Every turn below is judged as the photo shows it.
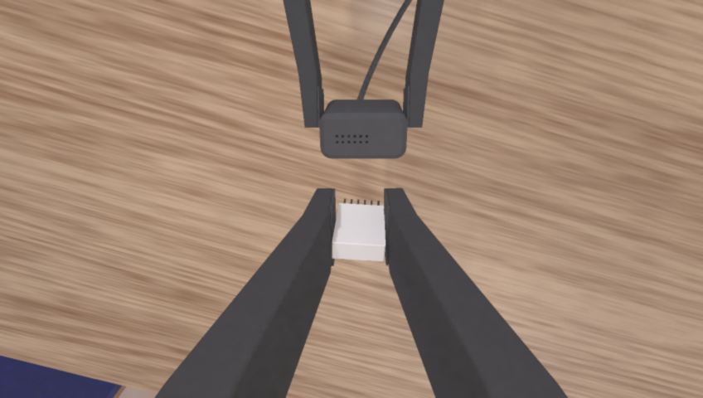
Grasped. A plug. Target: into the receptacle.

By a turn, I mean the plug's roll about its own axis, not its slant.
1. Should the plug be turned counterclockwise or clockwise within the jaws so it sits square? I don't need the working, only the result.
counterclockwise

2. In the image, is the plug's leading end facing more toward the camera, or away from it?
away
